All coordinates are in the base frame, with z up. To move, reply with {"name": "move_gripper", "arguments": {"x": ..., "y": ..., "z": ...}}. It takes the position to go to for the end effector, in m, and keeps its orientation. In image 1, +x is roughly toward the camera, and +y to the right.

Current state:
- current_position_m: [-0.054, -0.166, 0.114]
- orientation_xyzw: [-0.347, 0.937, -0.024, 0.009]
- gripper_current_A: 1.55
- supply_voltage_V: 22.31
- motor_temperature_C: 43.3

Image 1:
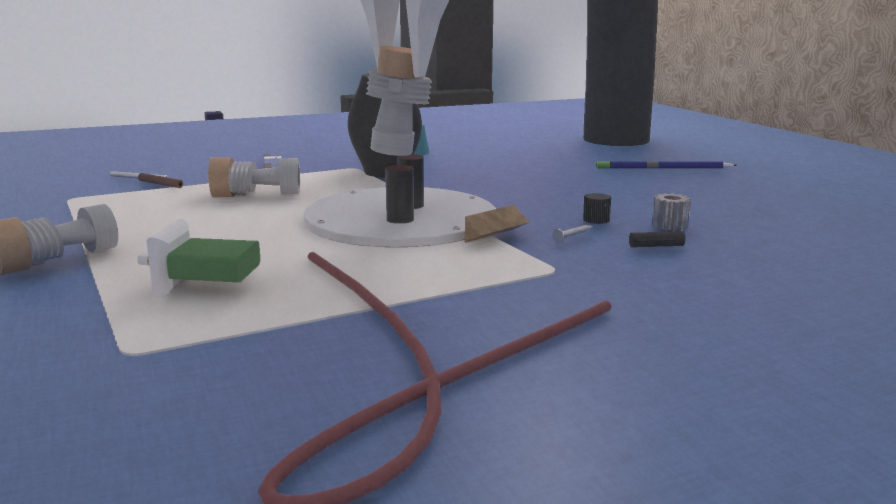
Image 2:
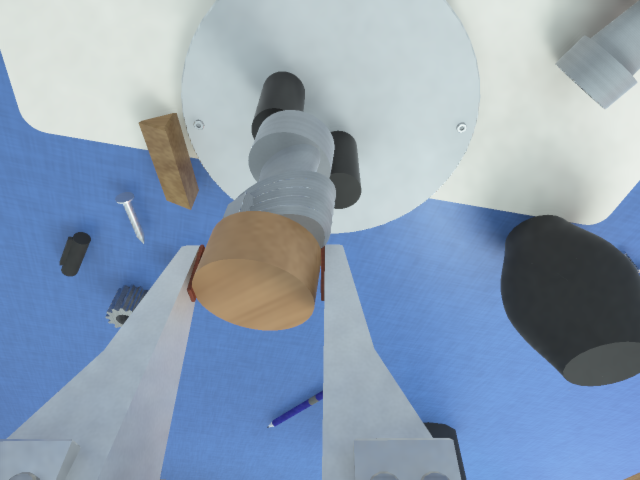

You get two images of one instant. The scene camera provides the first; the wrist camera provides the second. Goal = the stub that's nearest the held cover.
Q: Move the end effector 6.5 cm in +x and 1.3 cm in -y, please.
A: {"name": "move_gripper", "arguments": {"x": 0.011, "y": -0.179, "z": 0.114}}
